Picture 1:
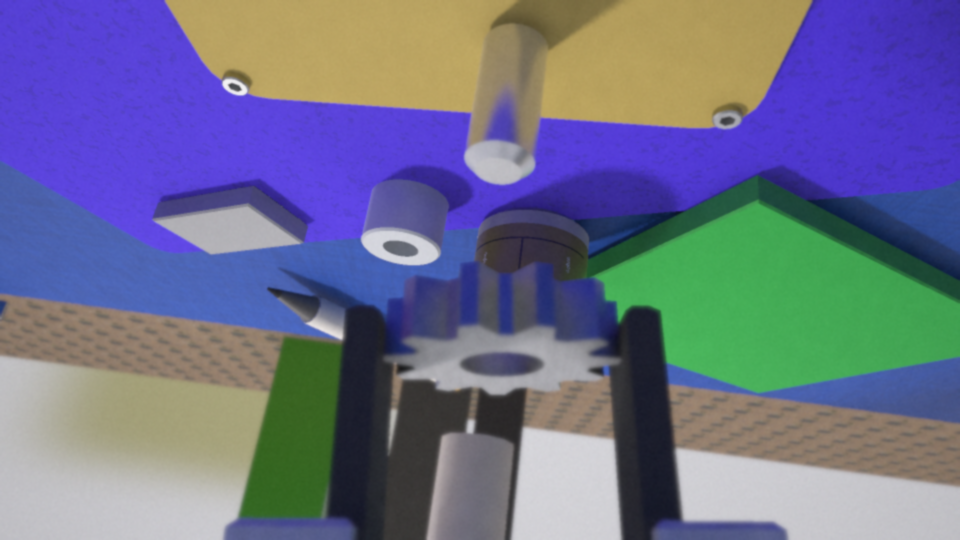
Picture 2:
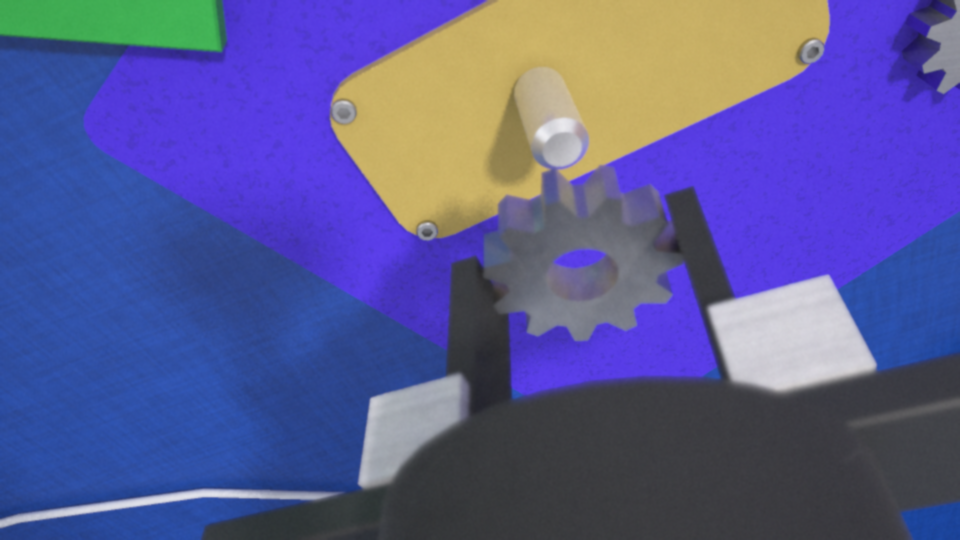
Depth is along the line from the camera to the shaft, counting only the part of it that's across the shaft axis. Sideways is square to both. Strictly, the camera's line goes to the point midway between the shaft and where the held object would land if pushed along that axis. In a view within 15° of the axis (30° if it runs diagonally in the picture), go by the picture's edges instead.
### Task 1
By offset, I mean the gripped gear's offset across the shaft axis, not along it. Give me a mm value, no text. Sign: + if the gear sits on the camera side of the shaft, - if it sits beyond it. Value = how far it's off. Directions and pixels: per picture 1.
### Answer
3.2
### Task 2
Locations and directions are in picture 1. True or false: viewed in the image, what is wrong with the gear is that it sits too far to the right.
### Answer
True
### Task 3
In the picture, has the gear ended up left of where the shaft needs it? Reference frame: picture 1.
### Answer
No
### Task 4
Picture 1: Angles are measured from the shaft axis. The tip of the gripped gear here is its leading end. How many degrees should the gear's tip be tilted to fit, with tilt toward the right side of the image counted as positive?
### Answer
7°
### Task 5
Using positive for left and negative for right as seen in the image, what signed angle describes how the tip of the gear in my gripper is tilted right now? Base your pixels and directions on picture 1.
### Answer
7°
